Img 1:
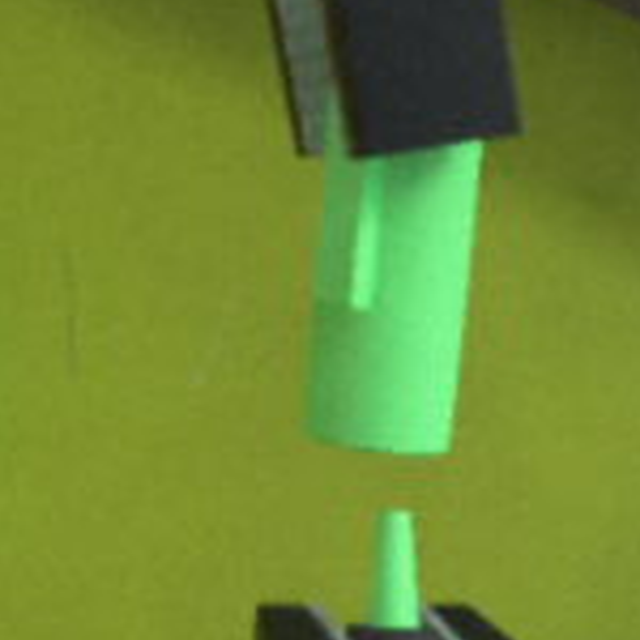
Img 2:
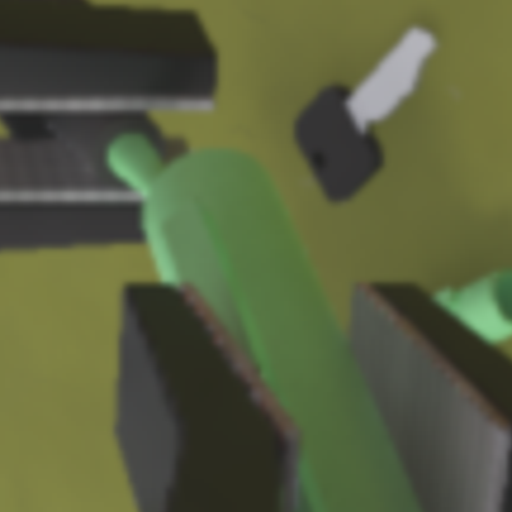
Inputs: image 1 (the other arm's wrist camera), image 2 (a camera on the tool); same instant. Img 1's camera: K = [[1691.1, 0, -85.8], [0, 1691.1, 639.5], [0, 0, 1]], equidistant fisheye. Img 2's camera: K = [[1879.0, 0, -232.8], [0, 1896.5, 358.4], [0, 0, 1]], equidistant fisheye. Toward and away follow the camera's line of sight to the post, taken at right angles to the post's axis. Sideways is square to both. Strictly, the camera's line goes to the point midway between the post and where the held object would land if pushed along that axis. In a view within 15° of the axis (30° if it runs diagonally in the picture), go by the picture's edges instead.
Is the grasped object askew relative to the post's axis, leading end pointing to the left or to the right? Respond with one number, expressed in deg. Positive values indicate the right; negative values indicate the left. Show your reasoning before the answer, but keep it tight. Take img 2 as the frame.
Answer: Leading end at [210, 207]
30 mm back along its center line: [293, 419]
If it were straight, that would be at [374, 390]
The difference has a component of 80.8 px to the left
At about 14.01 px/mm, that's 80.8 / 14.01 = 5.8 mm
Its back end leans asin(5.8 / 30) = 11° that way, so its leading end points to the right
Final answer: 11
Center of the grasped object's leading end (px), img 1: [373, 441]
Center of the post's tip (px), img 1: [393, 512]
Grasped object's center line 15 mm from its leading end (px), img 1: [393, 249]
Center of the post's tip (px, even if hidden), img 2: [166, 194]
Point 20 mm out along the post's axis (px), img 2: [262, 304]
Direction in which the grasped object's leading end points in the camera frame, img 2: [0.00, -0.56, 0.83]
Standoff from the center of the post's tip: 5.4 mm
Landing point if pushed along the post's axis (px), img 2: [185, 180]
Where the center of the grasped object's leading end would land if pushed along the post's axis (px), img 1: [372, 511]
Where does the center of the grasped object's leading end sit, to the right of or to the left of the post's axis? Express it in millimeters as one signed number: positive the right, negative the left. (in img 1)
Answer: -1.6
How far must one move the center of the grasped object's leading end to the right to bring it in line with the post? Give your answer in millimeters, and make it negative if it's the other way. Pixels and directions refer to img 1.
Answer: 1.6
